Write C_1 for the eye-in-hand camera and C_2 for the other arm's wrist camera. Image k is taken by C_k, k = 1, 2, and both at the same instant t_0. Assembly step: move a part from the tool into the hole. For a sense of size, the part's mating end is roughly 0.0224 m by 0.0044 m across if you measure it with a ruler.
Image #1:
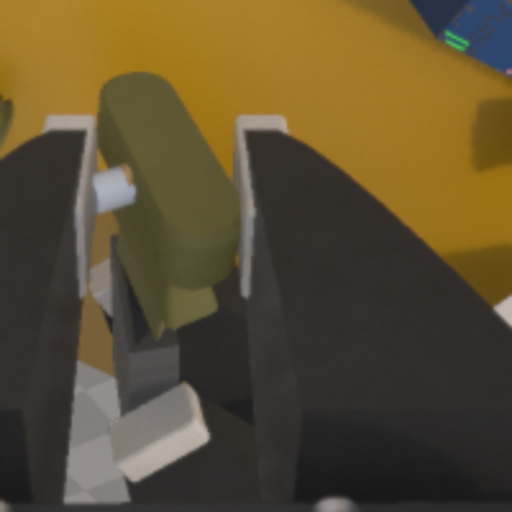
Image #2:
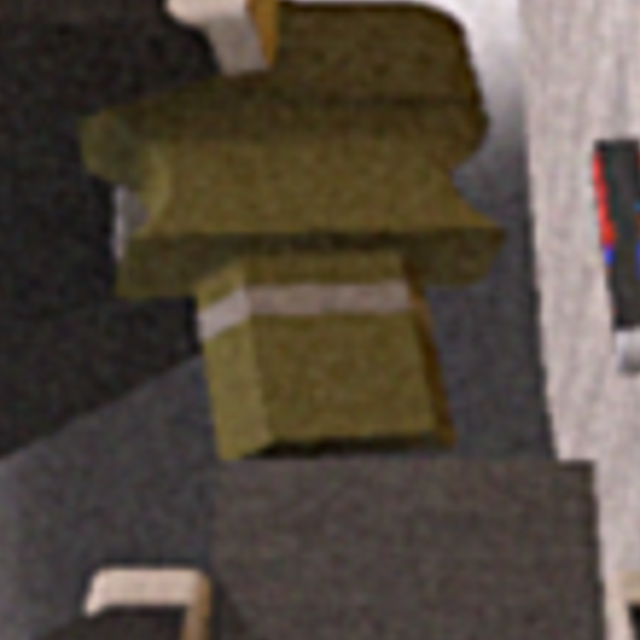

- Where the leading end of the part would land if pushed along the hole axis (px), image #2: [347, 489]
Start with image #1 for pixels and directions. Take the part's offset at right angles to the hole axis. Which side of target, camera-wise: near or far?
Near.
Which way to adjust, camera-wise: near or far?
Far.
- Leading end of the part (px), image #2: [348, 446]
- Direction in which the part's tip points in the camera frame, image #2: [0.19, 0.81, -0.56]
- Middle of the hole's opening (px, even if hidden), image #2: [407, 488]
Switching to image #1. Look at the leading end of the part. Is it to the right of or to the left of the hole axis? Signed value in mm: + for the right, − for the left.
+1
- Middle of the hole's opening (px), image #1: [141, 286]
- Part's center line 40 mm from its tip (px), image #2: [281, 88]
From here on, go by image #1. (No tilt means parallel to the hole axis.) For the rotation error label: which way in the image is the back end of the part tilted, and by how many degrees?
Right, 5°
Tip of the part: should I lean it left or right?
Right.
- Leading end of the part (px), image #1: [145, 291]
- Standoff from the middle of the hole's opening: 4 mm
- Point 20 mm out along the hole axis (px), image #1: [141, 216]
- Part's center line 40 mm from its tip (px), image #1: [164, 168]
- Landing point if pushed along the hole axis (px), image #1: [145, 305]
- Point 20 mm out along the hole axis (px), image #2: [407, 296]
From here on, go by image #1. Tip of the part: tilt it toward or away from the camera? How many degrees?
Toward, 10°
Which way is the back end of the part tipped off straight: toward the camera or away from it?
The back end is tipped toward the camera.
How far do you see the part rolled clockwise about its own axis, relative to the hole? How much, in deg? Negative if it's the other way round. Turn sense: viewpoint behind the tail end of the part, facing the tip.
-15
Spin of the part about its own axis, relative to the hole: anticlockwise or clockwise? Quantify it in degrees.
Anticlockwise, 15°
